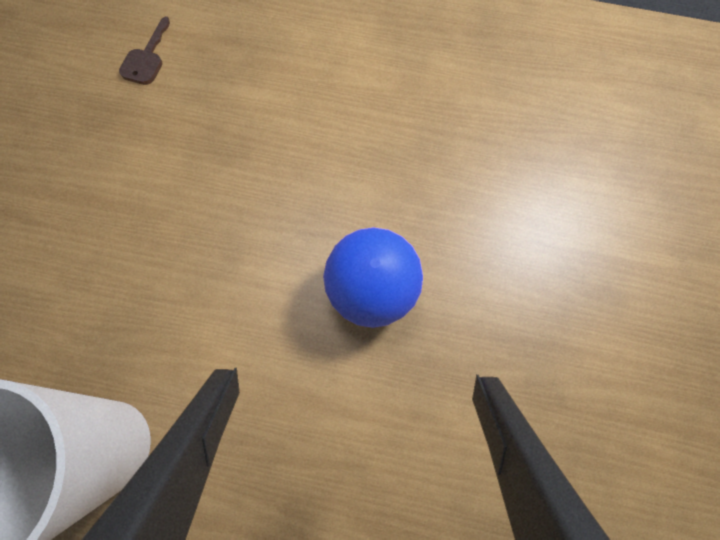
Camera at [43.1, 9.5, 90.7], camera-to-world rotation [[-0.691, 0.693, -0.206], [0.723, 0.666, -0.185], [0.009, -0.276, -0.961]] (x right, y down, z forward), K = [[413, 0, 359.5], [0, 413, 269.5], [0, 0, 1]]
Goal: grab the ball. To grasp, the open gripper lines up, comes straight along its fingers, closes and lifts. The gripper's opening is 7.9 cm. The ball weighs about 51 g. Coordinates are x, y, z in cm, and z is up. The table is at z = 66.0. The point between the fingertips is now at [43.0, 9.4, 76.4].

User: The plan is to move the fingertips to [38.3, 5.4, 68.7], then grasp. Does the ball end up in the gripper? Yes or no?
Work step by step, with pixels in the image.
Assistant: Open fingertips: [292, 267] and [434, 271]
Their height above the table: 2.7 cm
Way in: clear.
The fingers overlap it by 3.0 cm from their tips.
Width at the pads: 5.5 cm
Once gripped, the pads press on it head-on.
Weight: about 51 g
Center of mass: [373, 277]
The pads can hold that.
Answer: Yes
